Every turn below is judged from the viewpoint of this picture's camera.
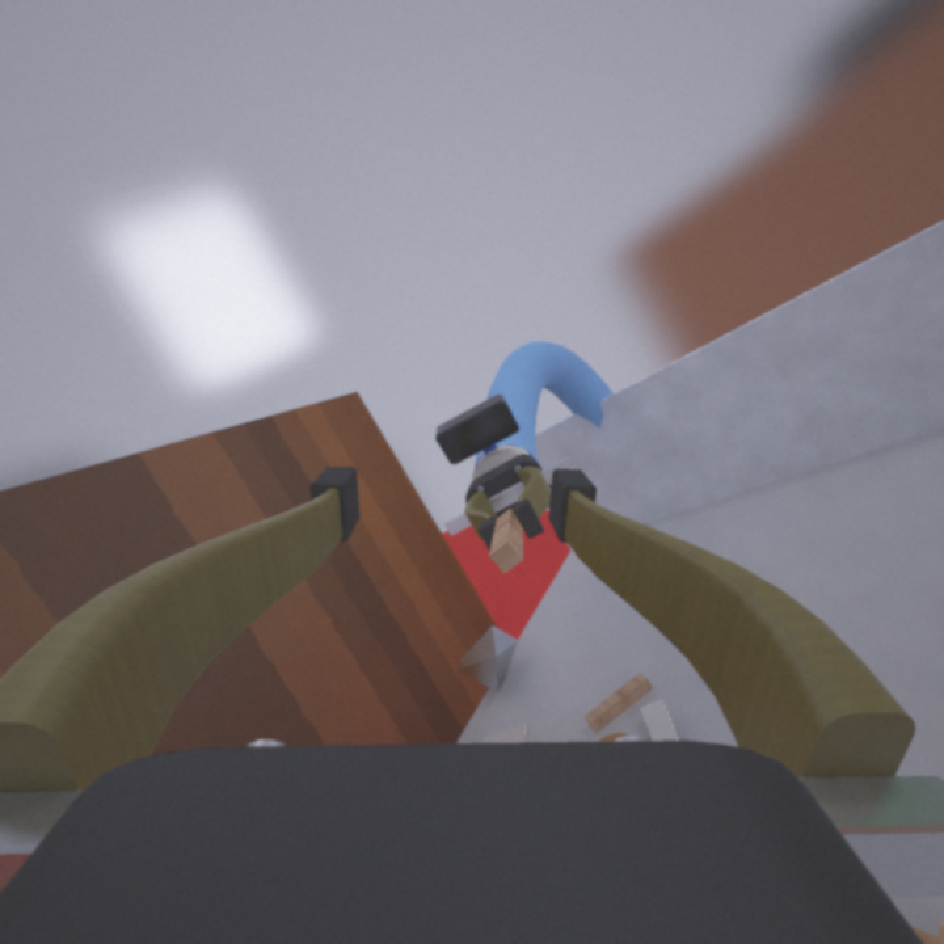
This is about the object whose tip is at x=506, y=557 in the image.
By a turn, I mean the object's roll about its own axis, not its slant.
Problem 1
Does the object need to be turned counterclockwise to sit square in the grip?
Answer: No
